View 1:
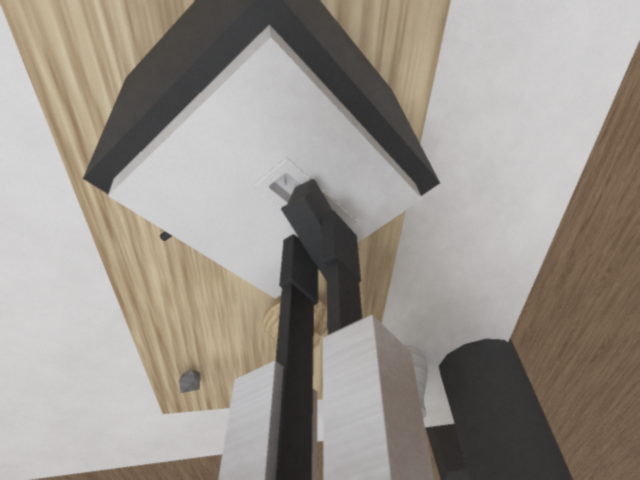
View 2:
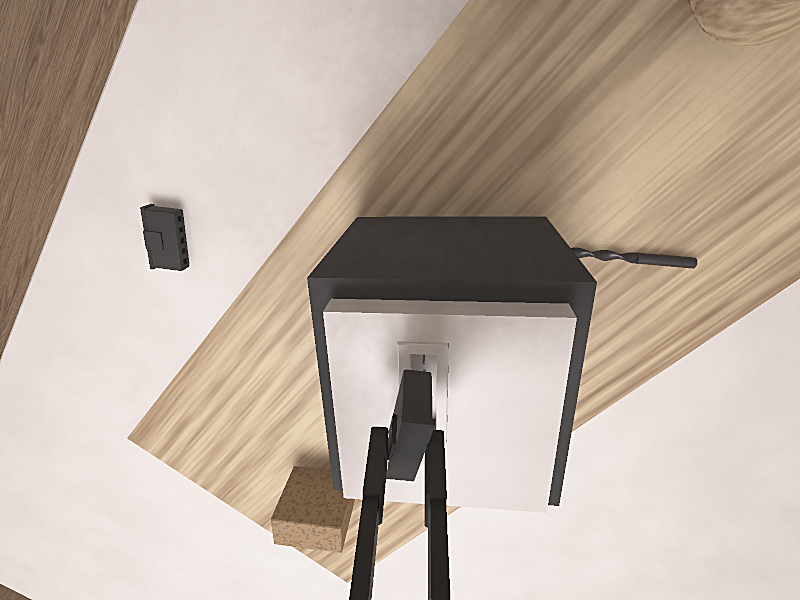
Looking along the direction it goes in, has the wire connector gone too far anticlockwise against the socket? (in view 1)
No
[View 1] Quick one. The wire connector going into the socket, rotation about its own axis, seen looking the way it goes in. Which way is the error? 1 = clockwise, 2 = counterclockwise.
1
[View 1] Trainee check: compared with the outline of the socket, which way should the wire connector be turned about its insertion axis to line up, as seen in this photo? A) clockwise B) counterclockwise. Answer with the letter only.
B
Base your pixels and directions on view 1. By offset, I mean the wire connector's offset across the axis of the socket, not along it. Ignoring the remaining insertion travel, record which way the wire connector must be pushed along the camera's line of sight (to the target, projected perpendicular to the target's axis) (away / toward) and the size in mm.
Toward, 2 mm
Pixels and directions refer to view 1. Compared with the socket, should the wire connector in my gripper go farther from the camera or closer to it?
It should go closer to the camera.
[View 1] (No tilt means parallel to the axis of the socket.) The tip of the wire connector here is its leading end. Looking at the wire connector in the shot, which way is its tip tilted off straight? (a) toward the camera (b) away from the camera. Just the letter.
b
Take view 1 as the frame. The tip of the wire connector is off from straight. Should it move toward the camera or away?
toward
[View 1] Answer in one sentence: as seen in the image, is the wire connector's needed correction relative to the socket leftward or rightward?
Its needed correction is leftward.
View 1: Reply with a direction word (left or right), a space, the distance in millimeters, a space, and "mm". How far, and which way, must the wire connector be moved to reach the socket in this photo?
left 6 mm
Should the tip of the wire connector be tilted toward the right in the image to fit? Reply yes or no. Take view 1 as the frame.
no
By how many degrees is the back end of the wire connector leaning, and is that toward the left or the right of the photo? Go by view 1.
13°, toward the left.
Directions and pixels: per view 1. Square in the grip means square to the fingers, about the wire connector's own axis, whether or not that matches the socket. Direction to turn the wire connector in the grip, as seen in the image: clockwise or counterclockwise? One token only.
counterclockwise
